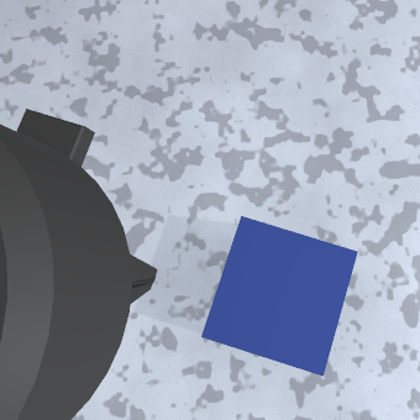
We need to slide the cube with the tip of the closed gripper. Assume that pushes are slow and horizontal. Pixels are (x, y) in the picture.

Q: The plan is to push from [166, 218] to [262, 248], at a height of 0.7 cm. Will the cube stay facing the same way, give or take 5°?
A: No.
